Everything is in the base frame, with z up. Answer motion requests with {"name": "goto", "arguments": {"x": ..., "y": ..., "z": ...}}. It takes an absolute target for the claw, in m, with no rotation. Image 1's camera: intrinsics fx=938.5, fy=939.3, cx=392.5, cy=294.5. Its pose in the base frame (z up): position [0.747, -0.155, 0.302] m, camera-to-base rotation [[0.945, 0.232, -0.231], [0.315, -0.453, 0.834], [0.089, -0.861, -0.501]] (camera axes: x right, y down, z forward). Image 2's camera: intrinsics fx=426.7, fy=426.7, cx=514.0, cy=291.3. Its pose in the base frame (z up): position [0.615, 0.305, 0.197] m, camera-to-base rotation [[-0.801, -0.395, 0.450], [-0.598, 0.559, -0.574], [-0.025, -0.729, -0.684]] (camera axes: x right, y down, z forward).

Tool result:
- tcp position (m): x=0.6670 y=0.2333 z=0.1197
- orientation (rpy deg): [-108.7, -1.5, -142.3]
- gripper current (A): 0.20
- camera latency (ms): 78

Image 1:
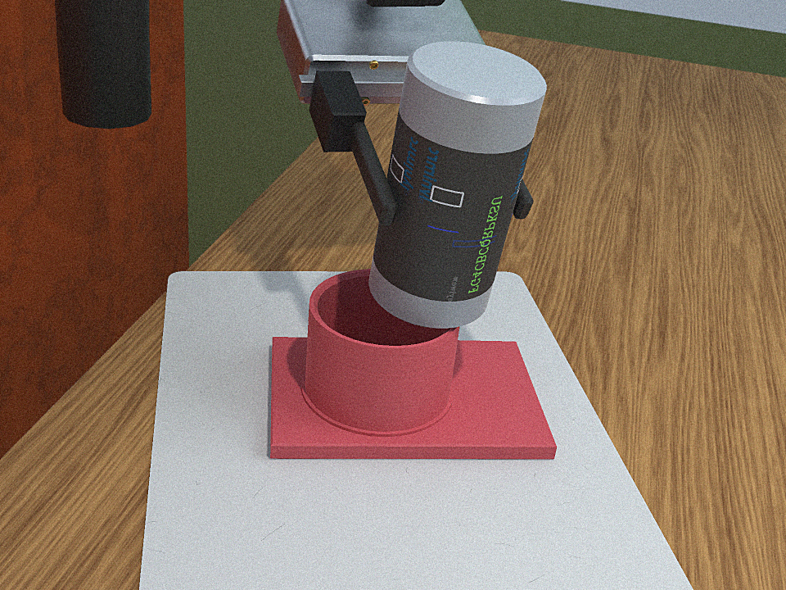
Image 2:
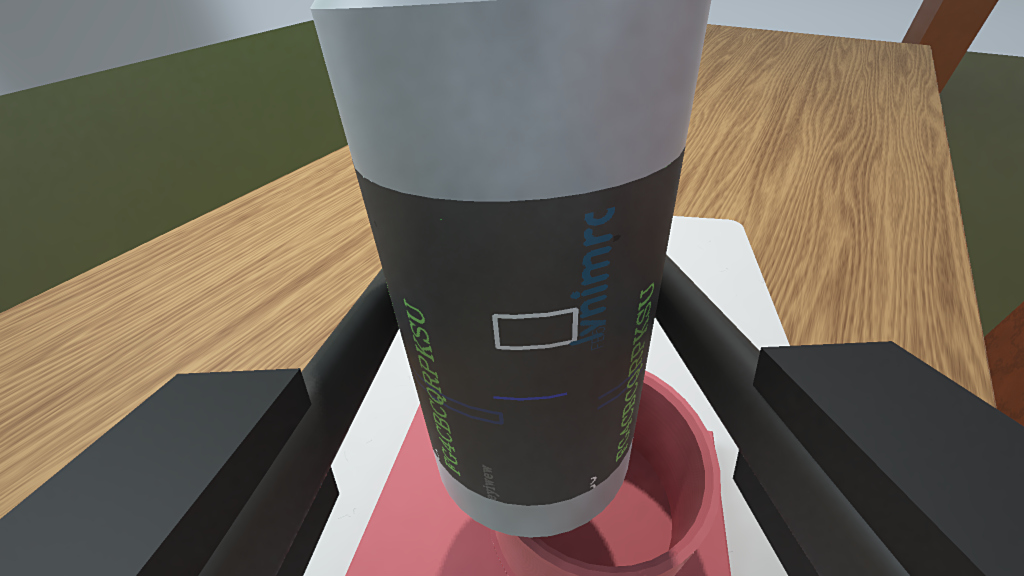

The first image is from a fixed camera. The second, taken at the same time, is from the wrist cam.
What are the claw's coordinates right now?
x=0.6670 y=0.2333 z=0.1197
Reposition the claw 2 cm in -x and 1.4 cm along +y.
{"name": "goto", "arguments": {"x": 0.6470, "y": 0.2473, "z": 0.1197}}
